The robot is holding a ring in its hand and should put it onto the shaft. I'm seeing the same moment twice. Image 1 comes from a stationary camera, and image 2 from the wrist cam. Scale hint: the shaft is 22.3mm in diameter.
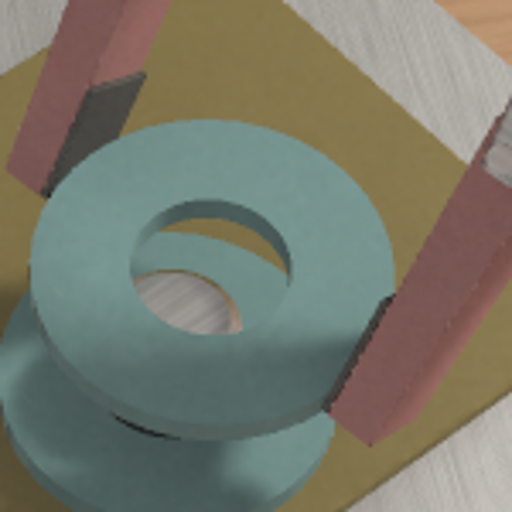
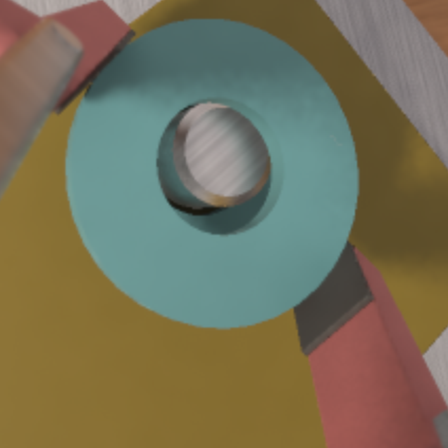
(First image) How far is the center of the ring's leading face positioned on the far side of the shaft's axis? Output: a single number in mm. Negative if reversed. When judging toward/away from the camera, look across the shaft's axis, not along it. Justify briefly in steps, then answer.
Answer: The first image: leading end at (208, 284), shaft at (174, 318)
The second image: leading end at (211, 167), shaft at (227, 151)
Let g be the gap along the axis, d the offset away from the first image's camera, and s the offset to the right in the first image
s ≈ 4.8 mm
In the first image it looks 6.3 mm out along the axis: 0.54 g + 0.84 d - 0.01 s = 6.3
In the second image it looks 2.4 mm across the axis (down is positive): 0.94 d - 0.35 s = 2.4
Solving: g = 5.0 mm, d = 4.3 mm
=> 4.3

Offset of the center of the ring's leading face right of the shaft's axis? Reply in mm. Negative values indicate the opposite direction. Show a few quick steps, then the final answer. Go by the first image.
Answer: Leading end at (208, 284), shaft at (174, 318)
Gap along the axis ≈ 4.9 mm
Pushed straight on, it lands at (206, 300)
Its miss has a component of 29.3 px right
Scale that way ≈ 6.15 px/mm
Offset = 29.3 / 6.15 = 4.8 mm
=> 4.8

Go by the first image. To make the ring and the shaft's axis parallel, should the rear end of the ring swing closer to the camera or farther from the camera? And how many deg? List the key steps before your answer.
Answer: Leading end at (208, 284)
10 mm back along its center line: (212, 251)
If it were straight, that would be at (212, 250)
The difference has a component of 1.4 px closer to the camera
At about 5.17 px/mm, that's 1.4 / 5.17 = 0.3 mm
Its rear end leans asin(0.3 / 10) = 2° that way, so its leading end points farther from the camera
=> 2 deg farther
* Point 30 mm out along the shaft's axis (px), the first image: (186, 215)
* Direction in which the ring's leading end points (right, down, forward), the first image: [0.10, 0.53, 0.84]
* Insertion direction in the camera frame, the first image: [0.08, 0.55, 0.83]
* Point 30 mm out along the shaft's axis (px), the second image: (291, 135)
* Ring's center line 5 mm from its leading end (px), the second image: (220, 165)
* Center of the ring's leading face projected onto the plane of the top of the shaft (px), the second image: (203, 169)
